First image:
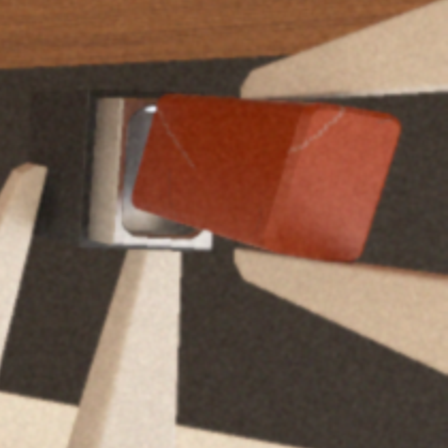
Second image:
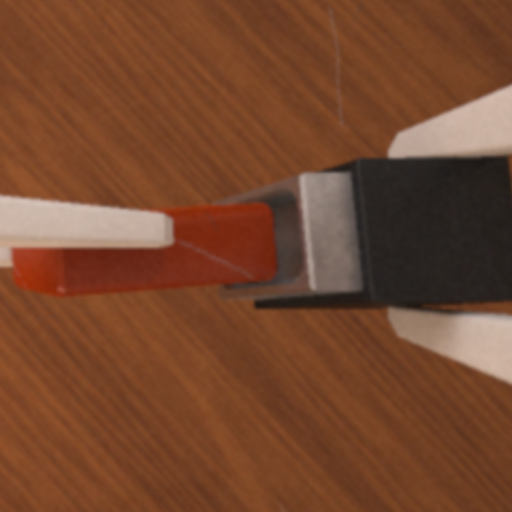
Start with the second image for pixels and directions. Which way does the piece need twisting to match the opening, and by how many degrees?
Counterclockwise, 8°
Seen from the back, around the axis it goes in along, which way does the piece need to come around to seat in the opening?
Counterclockwise
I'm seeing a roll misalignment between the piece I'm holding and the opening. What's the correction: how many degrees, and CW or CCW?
8° CCW
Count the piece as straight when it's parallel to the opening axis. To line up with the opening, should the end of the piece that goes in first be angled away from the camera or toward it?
toward
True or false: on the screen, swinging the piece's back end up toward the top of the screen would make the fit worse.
False
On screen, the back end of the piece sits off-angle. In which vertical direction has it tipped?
Down
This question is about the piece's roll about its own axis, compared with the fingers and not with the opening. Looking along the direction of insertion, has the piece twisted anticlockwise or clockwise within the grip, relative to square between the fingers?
clockwise
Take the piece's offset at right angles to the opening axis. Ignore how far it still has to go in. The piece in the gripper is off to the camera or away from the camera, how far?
Away from the camera, 2.9 mm.
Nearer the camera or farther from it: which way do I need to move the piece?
Nearer the camera.
